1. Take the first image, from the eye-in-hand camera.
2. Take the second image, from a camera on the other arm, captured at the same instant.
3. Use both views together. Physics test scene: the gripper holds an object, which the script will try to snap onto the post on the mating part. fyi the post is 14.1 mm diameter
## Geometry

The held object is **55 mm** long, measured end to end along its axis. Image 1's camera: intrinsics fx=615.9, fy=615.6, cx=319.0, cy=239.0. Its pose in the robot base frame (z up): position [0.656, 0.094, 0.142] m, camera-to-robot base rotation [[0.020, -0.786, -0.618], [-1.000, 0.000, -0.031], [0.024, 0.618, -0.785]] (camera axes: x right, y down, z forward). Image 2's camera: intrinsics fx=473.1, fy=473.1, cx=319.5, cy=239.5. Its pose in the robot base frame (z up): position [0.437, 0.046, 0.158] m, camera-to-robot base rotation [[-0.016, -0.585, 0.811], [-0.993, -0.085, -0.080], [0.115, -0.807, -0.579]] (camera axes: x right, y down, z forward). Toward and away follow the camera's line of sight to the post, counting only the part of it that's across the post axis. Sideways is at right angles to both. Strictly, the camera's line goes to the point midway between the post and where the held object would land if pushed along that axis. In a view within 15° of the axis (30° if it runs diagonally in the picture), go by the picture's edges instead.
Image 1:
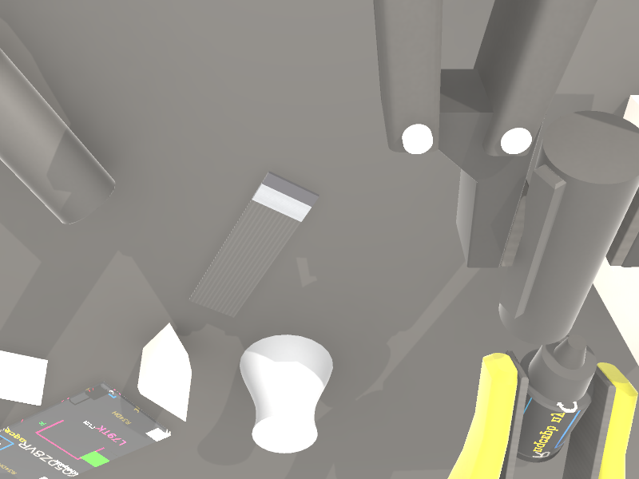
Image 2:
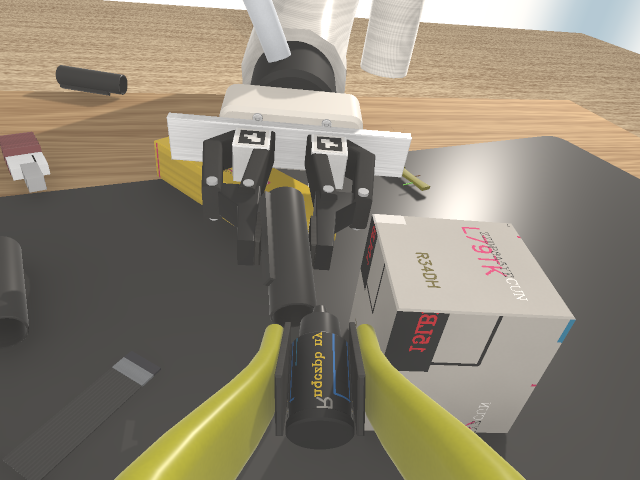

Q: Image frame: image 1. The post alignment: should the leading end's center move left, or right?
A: right
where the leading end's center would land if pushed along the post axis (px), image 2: (293, 319)
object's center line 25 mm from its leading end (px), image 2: (289, 258)
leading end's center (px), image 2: (294, 316)

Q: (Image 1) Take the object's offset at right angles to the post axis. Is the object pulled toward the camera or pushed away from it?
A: pushed

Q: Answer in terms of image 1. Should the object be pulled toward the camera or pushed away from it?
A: pulled
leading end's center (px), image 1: (535, 313)
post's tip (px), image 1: (577, 341)
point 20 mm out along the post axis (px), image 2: (319, 265)
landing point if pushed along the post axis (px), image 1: (533, 317)

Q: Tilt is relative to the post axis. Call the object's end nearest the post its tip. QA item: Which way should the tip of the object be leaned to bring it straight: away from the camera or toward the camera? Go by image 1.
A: The tip should be leaned 10° toward the camera.

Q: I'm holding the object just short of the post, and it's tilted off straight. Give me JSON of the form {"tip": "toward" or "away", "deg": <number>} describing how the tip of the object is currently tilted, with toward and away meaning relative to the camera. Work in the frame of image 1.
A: {"tip": "away", "deg": 10}
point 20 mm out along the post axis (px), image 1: (608, 285)
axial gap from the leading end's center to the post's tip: 1.6 mm

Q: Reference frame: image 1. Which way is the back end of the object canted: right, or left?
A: It's canted left.

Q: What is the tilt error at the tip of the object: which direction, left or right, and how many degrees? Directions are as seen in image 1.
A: Right, 2°
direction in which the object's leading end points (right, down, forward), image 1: [0.10, 0.59, 0.80]
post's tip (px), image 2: (319, 309)
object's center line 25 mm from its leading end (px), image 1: (557, 251)
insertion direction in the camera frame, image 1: [-0.02, 0.70, 0.72]

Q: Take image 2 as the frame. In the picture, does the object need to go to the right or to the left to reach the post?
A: It needs to go to the right.

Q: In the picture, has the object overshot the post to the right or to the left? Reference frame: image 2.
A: It has overshot to the left.

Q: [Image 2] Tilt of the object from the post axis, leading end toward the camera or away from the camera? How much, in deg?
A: 8° away

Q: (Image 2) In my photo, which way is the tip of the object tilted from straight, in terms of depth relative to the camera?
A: Away from the camera

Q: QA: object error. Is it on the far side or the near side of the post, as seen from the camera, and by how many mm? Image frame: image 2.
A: Far side, 6.3 mm
